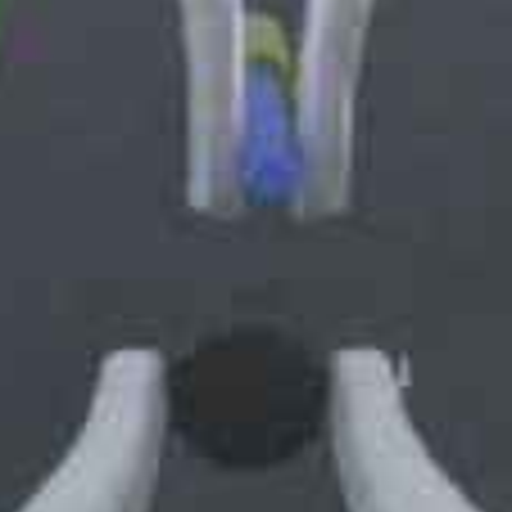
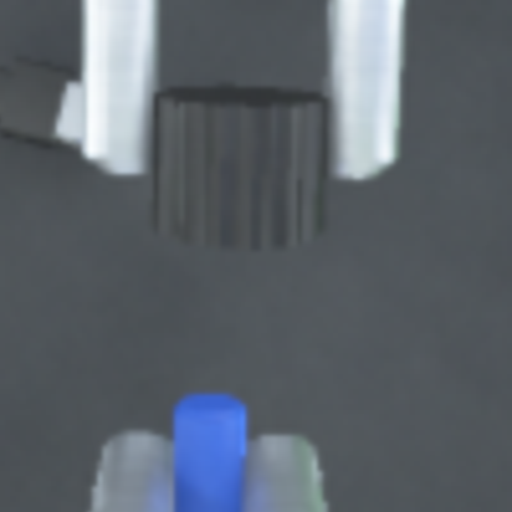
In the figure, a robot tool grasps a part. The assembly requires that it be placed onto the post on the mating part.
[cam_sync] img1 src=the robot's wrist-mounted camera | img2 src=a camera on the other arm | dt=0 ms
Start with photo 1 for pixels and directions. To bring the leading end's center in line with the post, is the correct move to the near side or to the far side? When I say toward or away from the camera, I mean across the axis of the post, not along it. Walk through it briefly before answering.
Photo 1: leading end at (247, 350), post at (272, 180)
Photo 2: leading end at (238, 229), post at (209, 402)
Let g be the gap along the axis, d the offset away from photo 1's camera, and s the offset to the right in photo 1
s ≈ -4.7 mm
In photo 1 it looks 20.6 mm out along the axis: 0.27 g + 0.96 d + 0.06 s = 20.6
In photo 2 it looks 18.7 mm out along the axis: 0.94 g + 0.34 d - 0.04 s = 18.7
Solving: g = 13.2 mm, d = 18.0 mm
Answer: near side
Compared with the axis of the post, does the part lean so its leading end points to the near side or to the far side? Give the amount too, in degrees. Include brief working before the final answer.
Leading end at (247, 350)
10 mm back along its center line: (247, 384)
If it were straight, that would be at (248, 385)
The difference has a component of 0.7 px to the near side
At about 7.67 px/mm, that's 0.7 / 7.67 = 0.1 mm
Its rear end leans asin(0.1 / 10) = 1° that way, so its leading end points to the far side
Answer: far side, 1°
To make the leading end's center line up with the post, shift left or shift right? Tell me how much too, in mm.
right, 4.7 mm
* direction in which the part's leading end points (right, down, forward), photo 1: [-0.02, -0.16, 0.99]
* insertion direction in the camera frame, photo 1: [-0.03, -0.17, 0.99]
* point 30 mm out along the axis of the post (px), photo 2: (213, 93)
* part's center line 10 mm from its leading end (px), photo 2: (240, 138)
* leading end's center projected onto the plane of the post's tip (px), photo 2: (236, 345)
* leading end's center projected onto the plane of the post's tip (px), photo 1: (246, 310)
